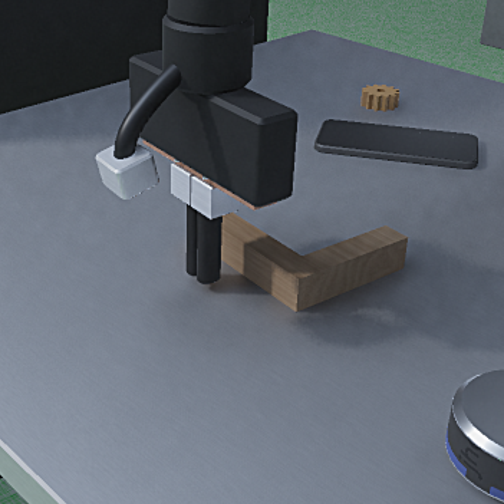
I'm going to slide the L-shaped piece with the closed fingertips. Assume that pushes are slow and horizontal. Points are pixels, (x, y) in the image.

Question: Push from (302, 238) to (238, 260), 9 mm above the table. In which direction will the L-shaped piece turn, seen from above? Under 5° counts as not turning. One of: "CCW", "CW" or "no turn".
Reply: CCW
